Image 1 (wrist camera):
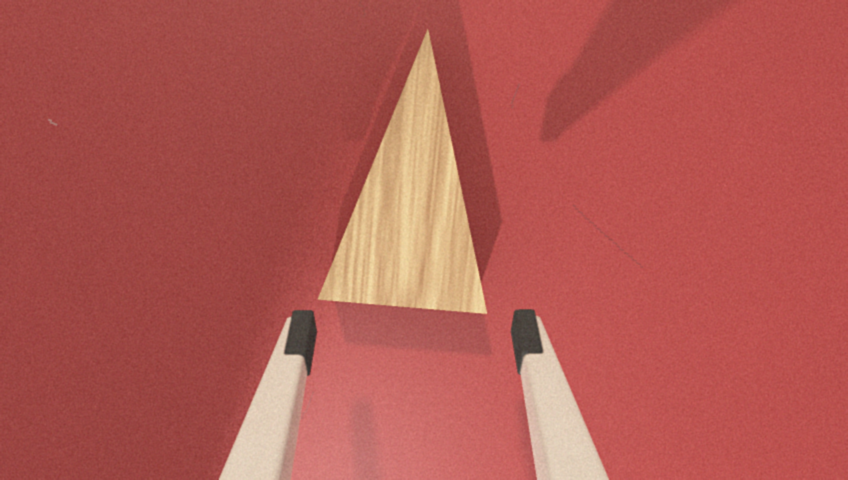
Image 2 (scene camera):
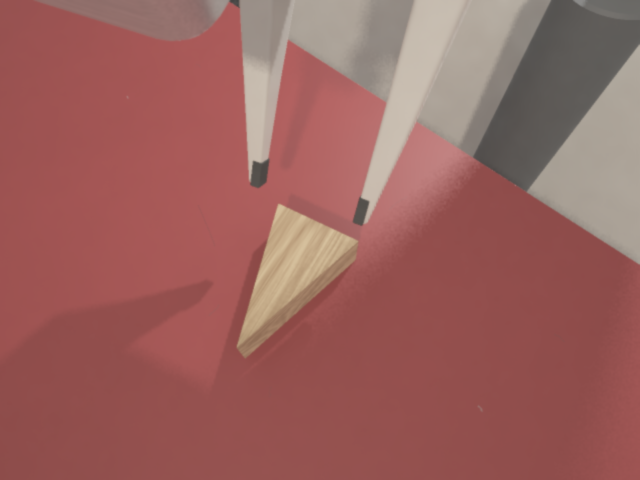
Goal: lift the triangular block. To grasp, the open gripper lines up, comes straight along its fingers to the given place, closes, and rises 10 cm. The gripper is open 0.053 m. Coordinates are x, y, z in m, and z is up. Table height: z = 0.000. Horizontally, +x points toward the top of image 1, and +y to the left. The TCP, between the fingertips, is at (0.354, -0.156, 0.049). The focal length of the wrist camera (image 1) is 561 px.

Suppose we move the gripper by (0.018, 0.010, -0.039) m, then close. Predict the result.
A finger hits the triangular block on the way in.
